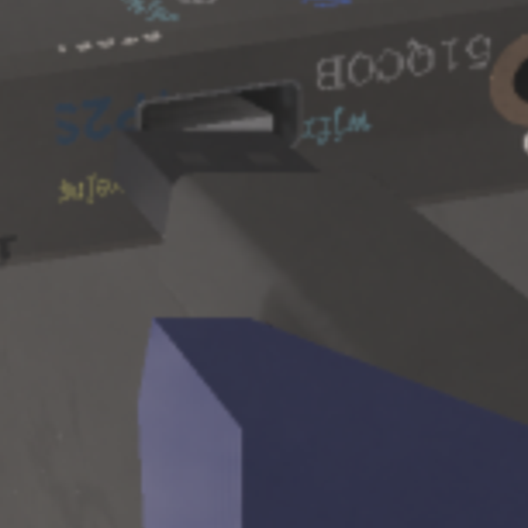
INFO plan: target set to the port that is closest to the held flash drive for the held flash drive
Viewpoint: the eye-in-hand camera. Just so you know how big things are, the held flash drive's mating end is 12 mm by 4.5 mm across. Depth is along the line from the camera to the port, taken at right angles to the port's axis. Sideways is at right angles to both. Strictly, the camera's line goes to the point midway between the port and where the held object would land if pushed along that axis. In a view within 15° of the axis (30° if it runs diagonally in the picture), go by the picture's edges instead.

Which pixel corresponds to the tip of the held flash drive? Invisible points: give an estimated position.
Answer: (190, 153)
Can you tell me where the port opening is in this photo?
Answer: (219, 124)
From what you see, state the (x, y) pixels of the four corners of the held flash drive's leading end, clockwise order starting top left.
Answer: (118, 127), (270, 127), (261, 179), (110, 179)
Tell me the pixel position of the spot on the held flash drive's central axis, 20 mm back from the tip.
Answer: (322, 283)
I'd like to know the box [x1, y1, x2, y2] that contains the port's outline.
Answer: [140, 82, 297, 166]
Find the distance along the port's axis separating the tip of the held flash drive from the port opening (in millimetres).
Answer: 2
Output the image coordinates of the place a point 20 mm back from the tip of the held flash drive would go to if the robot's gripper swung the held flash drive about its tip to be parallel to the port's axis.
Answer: (341, 256)
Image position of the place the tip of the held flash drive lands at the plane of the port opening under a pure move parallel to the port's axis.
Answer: (179, 146)
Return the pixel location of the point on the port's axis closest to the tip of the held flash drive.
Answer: (231, 131)
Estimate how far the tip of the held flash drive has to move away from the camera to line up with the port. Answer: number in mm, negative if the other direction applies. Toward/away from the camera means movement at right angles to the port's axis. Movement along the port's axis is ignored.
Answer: 2
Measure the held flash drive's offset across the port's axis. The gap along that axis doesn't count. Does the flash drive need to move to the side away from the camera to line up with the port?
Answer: Yes
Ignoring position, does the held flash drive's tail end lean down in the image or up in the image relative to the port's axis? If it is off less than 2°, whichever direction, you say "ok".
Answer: down
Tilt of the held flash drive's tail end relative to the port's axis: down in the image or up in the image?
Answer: down
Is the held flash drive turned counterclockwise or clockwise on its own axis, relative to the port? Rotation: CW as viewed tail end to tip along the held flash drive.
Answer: clockwise
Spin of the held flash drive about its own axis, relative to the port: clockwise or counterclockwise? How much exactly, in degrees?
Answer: 8° clockwise
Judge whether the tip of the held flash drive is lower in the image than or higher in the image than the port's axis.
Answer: lower
